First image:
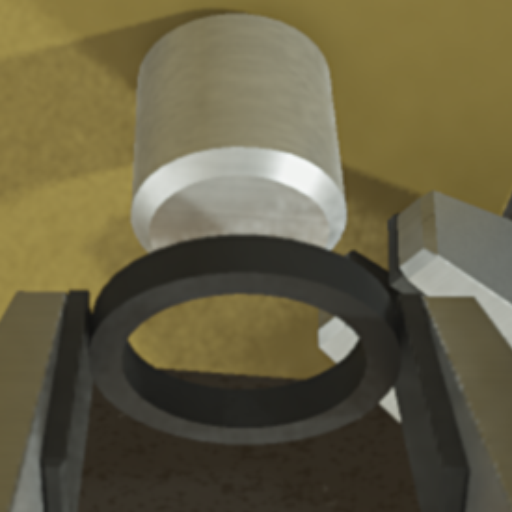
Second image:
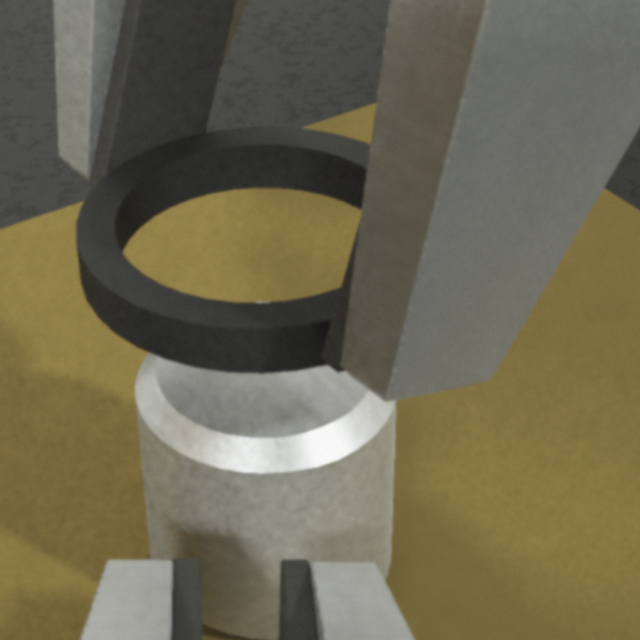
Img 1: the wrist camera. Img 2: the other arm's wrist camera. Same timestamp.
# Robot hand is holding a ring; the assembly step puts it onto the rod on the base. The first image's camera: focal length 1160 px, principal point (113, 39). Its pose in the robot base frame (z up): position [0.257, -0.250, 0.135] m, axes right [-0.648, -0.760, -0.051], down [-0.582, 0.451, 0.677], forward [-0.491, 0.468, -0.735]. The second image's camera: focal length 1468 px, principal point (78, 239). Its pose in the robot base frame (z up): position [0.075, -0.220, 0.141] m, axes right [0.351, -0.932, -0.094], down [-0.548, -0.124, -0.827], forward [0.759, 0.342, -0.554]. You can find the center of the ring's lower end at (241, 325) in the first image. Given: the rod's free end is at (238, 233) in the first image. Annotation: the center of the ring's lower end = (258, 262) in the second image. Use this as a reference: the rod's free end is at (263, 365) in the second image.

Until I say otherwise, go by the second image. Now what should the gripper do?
It's lined up and straight, so guide it straight on.

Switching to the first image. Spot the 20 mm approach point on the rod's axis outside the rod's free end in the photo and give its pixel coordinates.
(244, 402)

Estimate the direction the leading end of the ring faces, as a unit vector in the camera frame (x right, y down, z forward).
[0.05, -0.68, 0.74]

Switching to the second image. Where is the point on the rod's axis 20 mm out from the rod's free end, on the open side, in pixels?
(258, 175)

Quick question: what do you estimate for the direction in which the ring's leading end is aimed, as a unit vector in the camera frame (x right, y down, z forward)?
[0.09, 0.83, 0.55]

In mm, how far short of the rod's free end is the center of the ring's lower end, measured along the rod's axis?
11.4 mm

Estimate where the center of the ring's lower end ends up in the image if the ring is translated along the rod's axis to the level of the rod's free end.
(261, 367)

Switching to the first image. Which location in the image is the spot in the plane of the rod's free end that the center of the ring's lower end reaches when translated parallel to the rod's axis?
(238, 235)
